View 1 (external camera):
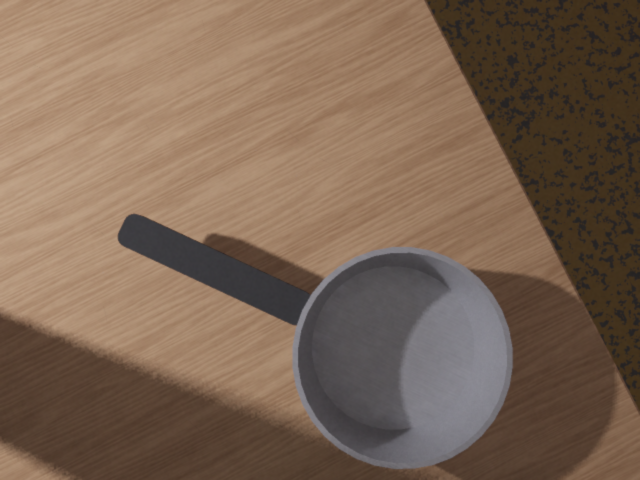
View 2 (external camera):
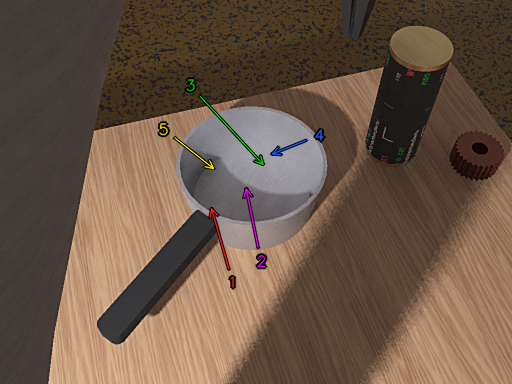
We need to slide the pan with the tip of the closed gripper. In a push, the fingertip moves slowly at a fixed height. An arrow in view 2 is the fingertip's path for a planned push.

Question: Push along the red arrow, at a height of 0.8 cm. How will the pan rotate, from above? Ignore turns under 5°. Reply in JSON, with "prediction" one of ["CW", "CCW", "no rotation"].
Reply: {"prediction": "CW"}
